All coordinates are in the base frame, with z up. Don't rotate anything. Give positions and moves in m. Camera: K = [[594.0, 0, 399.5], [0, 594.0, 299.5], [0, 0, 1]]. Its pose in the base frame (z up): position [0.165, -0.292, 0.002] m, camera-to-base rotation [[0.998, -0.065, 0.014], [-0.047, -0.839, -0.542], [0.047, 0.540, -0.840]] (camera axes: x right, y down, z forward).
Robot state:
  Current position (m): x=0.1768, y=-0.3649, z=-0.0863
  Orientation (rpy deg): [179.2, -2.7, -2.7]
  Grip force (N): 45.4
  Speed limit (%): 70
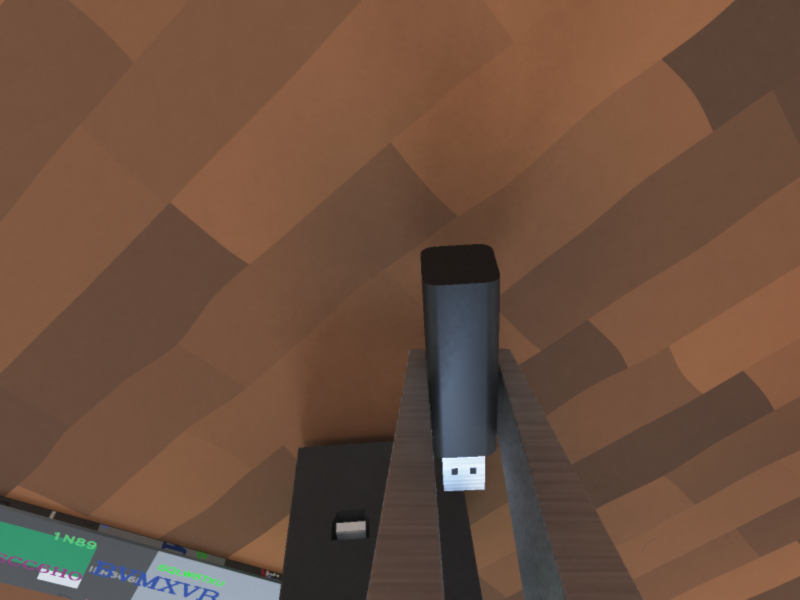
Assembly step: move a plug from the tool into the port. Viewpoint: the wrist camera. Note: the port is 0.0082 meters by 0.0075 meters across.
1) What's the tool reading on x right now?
0.1768

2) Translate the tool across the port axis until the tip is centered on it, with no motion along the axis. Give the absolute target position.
x=0.1526, y=-0.3649, z=-0.0886

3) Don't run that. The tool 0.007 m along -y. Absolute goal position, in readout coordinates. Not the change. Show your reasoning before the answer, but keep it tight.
Now at x=0.1768, y=-0.3649, z=-0.0863
Move by x=0.0000, y=-0.0070, z=0.0000
x: 0.1768 + 0.0000 = 0.1768
y: -0.3649 - 0.0070 = -0.3719
z: -0.0863 + 0.0000 = -0.0863
Answer: x=0.1768, y=-0.3719, z=-0.0863
